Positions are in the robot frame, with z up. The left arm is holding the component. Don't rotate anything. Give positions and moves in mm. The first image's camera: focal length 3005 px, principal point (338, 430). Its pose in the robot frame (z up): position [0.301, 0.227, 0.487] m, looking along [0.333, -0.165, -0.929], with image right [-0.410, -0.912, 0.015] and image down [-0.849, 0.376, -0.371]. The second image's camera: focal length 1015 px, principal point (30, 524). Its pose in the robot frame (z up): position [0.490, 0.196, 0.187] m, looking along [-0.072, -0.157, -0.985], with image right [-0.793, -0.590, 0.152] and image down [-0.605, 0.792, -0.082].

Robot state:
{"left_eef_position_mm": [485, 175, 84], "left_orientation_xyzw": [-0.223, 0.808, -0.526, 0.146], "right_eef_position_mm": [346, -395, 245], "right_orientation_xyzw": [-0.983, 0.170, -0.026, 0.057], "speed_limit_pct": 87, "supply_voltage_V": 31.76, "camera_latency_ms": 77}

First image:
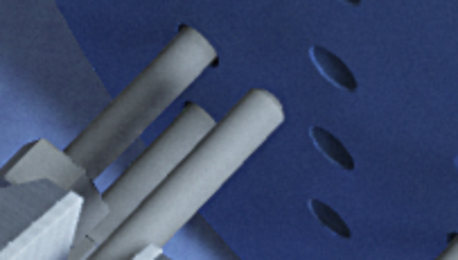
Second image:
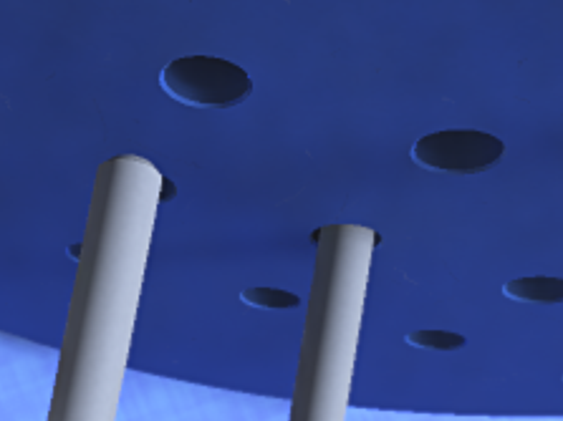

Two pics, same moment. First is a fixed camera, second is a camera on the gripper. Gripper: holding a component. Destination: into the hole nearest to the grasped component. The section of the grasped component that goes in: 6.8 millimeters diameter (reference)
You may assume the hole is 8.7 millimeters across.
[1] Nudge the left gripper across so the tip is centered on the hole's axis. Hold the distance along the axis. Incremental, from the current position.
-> [-5, -2, 4]
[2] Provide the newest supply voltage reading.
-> 31.76 V
